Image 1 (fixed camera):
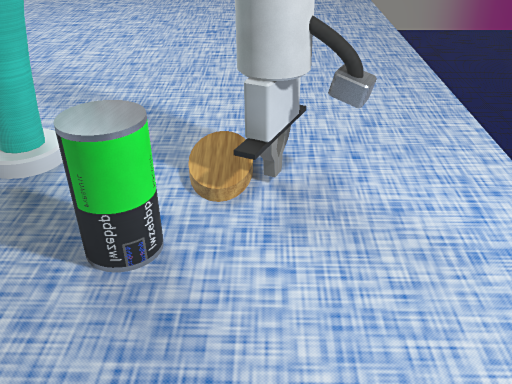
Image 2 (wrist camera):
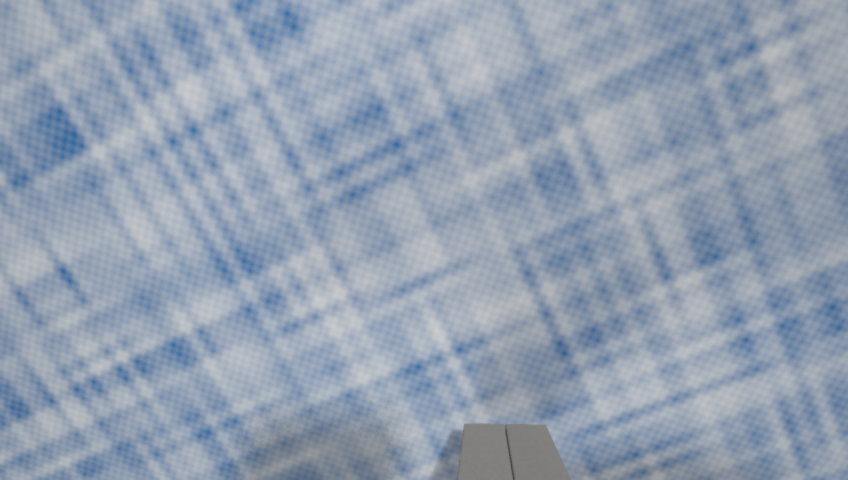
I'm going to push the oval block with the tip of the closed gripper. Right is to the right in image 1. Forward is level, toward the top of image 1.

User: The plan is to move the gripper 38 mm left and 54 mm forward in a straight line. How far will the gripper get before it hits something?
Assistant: About 22 mm
